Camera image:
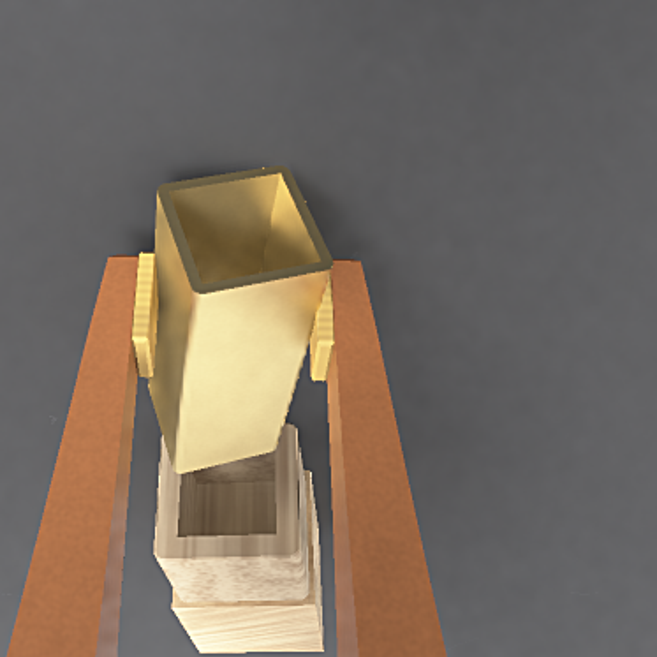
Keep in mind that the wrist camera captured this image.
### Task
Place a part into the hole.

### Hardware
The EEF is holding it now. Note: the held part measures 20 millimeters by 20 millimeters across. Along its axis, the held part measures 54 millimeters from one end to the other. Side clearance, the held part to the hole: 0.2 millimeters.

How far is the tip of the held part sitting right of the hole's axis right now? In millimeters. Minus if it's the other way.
1.5
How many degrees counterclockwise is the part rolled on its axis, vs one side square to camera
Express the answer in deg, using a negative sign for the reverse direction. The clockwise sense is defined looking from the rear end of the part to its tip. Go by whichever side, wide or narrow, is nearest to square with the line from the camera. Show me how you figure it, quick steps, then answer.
Across its tip, its midline runs from (160, 426) to (261, 403)
Square to the camera, that would run from (159, 406) to (264, 424)
So it's rolled about 25° counterclockwise
Final answer: 25
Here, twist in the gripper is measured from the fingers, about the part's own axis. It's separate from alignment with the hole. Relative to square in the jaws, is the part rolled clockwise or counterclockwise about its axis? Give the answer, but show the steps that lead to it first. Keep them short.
Across its tip, its midline runs from (160, 426) to (261, 403)
Square in the fingers, that would run from (158, 411) to (264, 418)
So it's rolled about 18° counterclockwise
Final answer: Counterclockwise
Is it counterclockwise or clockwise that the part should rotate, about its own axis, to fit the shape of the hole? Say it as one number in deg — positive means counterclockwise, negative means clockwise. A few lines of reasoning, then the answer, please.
Across its tip, its midline runs from (160, 426) to (261, 403)
Matched to the hole, that would run from (158, 411) to (264, 418)
So it's rolled about 18° counterclockwise
Final answer: -18
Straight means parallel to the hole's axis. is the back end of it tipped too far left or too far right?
right
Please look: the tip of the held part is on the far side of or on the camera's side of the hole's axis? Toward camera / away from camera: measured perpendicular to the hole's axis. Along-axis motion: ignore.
Far side
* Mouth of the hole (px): (227, 488)
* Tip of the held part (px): (211, 415)
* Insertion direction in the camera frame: [0.15, 0.57, 0.81]
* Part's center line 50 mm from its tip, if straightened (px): (158, 247)
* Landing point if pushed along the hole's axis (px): (230, 474)
